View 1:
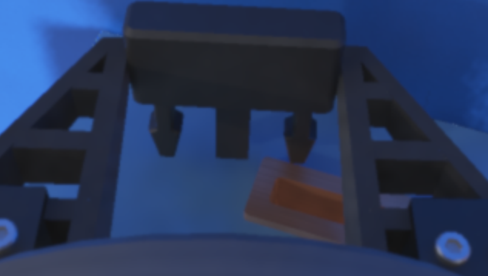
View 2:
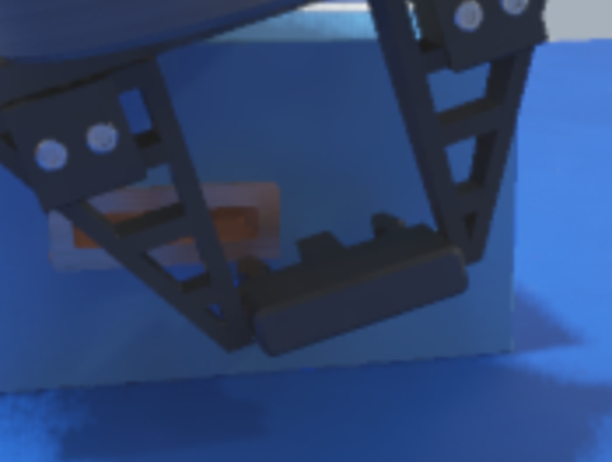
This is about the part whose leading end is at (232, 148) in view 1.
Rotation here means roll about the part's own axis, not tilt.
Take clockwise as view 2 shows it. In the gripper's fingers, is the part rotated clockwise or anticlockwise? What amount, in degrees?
2° clockwise
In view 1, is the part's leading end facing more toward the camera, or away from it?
Away
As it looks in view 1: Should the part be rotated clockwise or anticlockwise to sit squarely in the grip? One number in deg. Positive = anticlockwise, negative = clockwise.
+2
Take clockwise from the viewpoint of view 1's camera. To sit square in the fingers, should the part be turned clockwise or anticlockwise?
Anticlockwise
